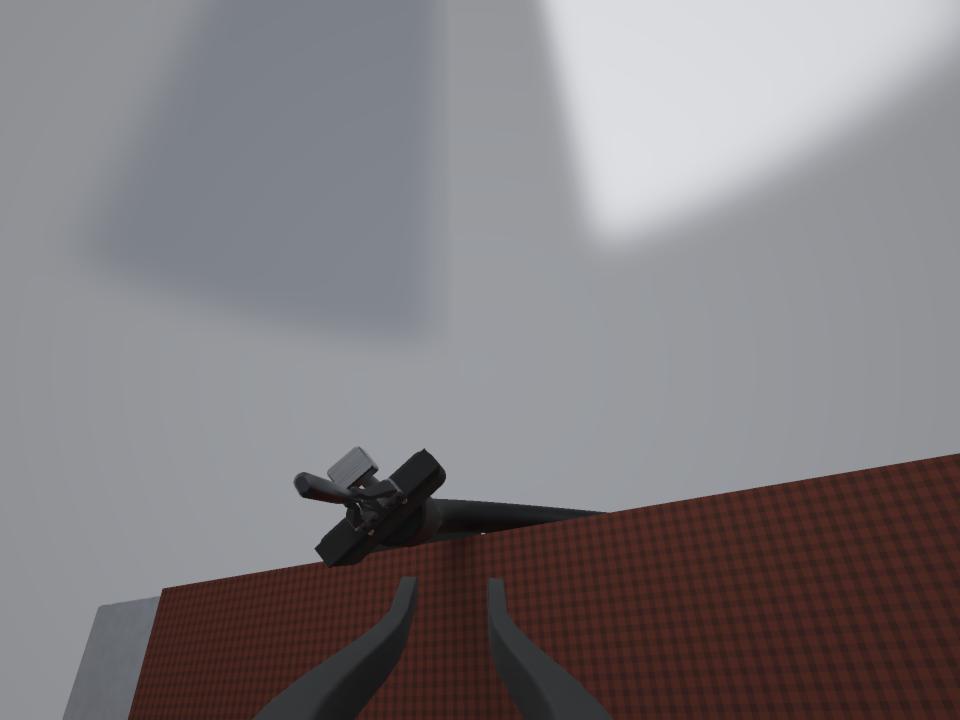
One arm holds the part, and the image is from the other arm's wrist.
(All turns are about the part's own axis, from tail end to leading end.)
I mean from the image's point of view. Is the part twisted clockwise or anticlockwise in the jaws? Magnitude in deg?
8° clockwise
